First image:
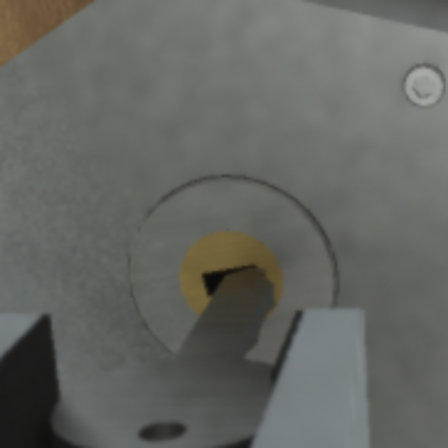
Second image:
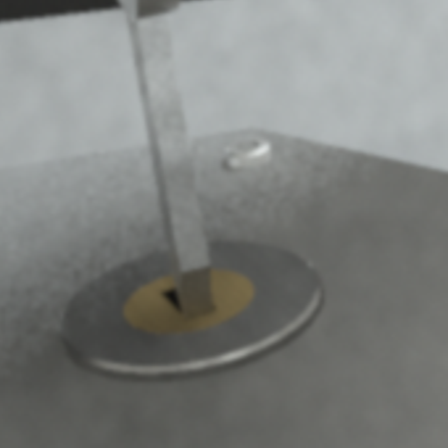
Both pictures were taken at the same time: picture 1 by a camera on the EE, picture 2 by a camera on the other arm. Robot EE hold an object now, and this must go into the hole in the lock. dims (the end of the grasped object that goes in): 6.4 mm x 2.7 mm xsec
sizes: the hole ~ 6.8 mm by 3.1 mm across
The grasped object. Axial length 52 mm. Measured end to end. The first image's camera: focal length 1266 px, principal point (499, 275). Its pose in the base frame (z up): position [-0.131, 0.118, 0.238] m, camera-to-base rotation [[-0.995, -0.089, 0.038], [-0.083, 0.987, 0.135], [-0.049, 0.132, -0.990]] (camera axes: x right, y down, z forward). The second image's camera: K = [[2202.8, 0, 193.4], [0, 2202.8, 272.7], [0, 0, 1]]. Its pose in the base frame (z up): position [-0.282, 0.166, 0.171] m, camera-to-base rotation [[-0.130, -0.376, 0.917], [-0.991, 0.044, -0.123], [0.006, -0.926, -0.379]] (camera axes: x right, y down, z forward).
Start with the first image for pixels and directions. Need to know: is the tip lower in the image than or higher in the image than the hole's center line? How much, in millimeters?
Higher, 0.3 mm
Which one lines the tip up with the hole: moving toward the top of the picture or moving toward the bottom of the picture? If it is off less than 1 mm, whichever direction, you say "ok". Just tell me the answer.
ok
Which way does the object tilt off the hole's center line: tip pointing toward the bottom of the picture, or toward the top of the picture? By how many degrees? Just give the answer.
Down, 1°
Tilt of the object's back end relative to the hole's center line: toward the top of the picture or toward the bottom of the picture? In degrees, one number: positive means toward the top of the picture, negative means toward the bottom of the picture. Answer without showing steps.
1
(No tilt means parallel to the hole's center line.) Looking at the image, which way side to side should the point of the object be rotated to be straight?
Right
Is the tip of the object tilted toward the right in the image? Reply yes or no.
no
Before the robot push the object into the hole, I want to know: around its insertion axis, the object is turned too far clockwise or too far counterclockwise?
Too far clockwise
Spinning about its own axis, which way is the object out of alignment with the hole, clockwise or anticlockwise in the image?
It's out clockwise.
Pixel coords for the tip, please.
(257, 278)
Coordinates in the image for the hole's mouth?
(231, 280)
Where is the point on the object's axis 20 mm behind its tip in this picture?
(225, 337)
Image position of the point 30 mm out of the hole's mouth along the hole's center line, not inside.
(164, 379)
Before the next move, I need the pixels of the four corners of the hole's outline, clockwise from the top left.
(201, 273), (256, 263), (262, 287), (207, 296)
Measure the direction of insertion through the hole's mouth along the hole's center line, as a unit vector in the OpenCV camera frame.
[0.02, -0.32, 0.95]
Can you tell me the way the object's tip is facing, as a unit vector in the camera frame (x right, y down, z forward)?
[-0.02, -0.30, 0.95]
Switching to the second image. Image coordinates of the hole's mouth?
(188, 300)
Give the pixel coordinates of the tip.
(198, 312)
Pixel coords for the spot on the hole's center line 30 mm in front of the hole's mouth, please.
(129, 0)
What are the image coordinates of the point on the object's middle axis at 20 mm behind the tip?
(164, 116)
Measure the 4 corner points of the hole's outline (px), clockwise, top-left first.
(160, 292), (190, 282), (217, 308), (187, 319)
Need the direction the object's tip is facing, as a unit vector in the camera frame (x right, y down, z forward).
[0.15, 0.87, 0.47]
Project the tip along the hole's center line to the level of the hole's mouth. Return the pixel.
(198, 314)
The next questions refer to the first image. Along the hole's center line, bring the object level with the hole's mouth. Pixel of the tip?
(257, 278)
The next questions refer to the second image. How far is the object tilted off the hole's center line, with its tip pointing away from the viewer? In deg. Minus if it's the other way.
2
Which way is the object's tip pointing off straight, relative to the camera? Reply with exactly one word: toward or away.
away
